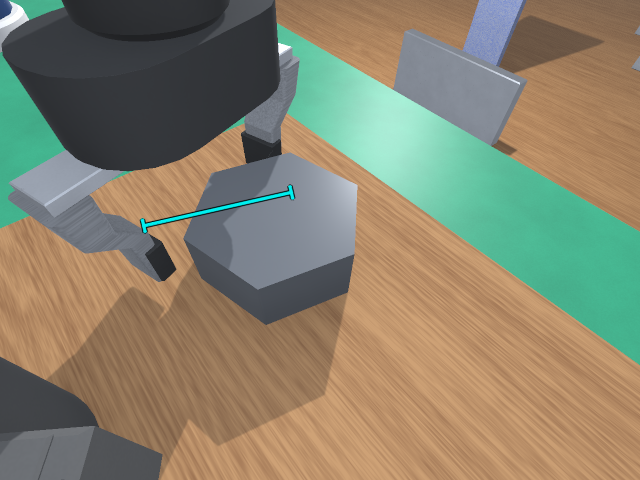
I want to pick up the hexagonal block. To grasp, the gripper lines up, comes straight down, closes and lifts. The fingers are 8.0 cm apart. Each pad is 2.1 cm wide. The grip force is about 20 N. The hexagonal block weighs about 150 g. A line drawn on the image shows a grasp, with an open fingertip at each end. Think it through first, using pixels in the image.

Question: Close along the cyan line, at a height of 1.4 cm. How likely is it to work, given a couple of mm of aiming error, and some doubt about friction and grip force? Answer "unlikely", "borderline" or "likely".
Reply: Open fingertips: (143, 225) and (291, 192)
Way in: a finger hits the hexagonal block at (310, 177).
Answer: unlikely
